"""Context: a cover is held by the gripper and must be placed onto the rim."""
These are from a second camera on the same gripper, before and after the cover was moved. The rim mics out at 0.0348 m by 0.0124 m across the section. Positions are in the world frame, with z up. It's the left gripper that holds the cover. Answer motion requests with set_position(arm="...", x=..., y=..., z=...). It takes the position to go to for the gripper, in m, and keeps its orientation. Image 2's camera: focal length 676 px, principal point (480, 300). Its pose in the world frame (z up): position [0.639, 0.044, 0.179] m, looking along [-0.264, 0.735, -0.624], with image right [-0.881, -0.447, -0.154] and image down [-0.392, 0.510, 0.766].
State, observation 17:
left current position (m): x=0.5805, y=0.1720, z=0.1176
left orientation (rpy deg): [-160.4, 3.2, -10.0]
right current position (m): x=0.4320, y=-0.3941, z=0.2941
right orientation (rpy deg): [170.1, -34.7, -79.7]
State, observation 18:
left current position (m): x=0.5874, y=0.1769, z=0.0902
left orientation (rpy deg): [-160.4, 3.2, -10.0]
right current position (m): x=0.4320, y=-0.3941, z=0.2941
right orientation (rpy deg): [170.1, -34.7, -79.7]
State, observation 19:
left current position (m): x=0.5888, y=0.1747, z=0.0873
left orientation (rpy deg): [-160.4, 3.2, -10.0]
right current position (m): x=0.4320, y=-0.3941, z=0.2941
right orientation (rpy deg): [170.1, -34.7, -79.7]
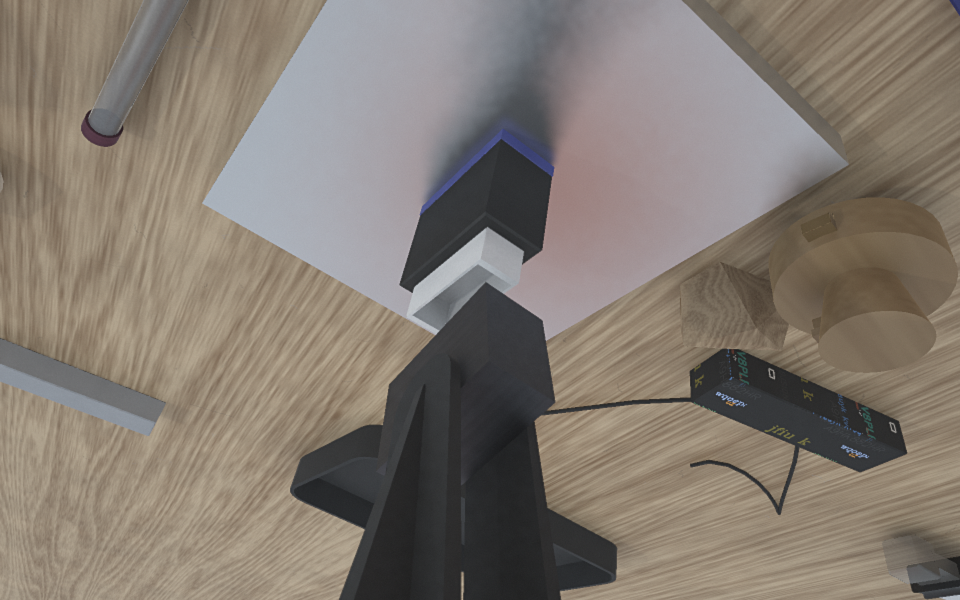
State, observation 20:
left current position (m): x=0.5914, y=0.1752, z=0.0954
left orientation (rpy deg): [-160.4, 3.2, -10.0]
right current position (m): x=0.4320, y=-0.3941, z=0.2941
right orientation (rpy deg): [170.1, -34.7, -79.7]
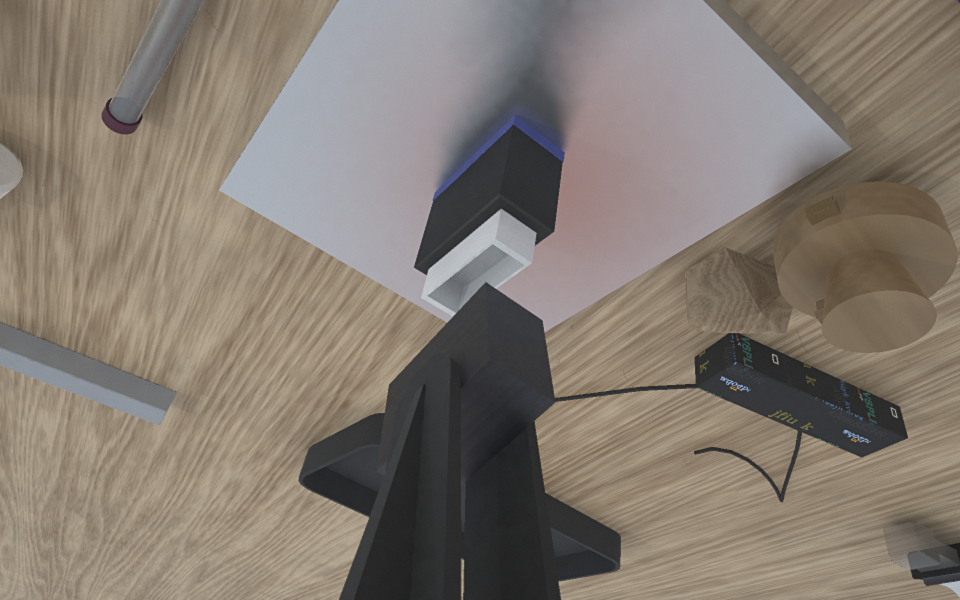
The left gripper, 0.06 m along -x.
set_position(arm="left", x=0.5314, y=0.1752, z=0.0954)
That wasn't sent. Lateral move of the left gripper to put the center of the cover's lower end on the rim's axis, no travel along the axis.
set_position(arm="left", x=0.5931, y=0.1739, z=0.0954)
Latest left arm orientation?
[-160.4, 3.2, -10.0]
